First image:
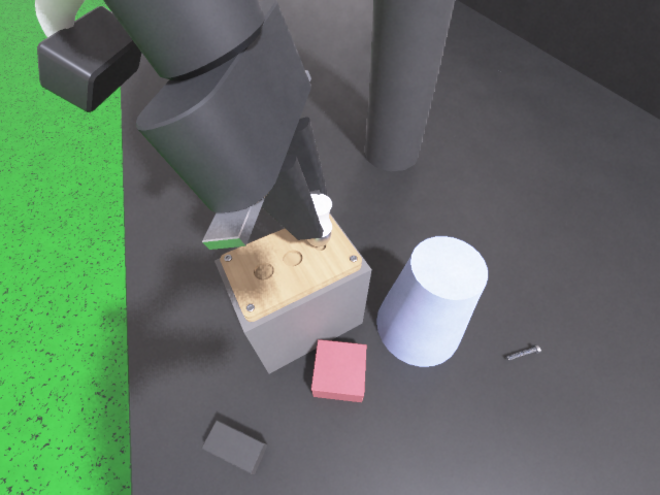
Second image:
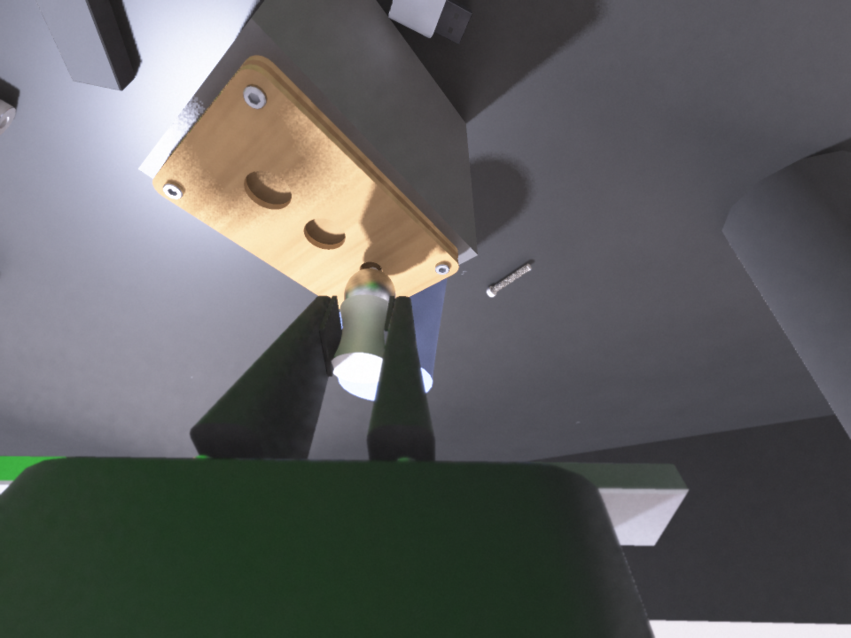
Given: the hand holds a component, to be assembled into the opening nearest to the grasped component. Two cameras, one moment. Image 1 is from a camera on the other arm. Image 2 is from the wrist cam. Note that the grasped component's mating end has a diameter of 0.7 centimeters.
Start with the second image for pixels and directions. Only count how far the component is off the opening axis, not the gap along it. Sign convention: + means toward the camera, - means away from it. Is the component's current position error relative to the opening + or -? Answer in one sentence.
The error is +.

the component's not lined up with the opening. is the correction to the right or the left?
to the left

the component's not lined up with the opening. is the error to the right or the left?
to the right
